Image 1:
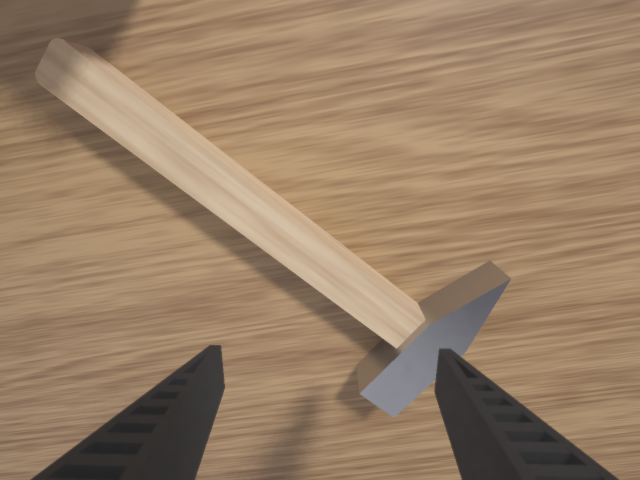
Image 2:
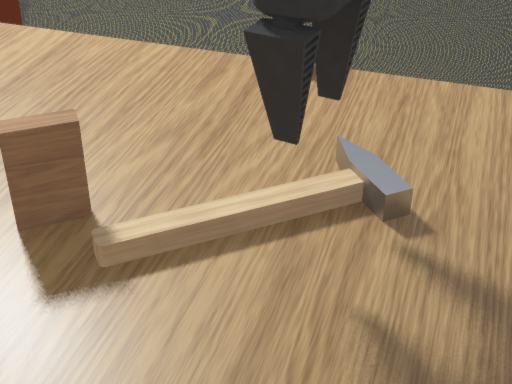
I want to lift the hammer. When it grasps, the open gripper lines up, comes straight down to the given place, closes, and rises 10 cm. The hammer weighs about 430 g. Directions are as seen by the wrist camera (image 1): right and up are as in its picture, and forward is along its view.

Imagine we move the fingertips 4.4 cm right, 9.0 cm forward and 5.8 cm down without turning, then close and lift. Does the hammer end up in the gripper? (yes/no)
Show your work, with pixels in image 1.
Open fingertips: [338, 413] and [464, 415]
Their height above the table: 1.5 cm
Way in: clear.
The fingers overlap it by 1.1 cm from their tips.
They only catch its edge, so the first finger pushes it aside.
Answer: no

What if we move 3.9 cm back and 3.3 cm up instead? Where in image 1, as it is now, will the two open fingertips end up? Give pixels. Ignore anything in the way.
[179, 284] and [489, 287]

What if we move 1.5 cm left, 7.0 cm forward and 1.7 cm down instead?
[230, 354] and [367, 356]

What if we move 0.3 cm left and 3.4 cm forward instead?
[236, 339] and [404, 342]

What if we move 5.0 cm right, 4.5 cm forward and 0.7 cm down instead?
[354, 349] and [513, 351]
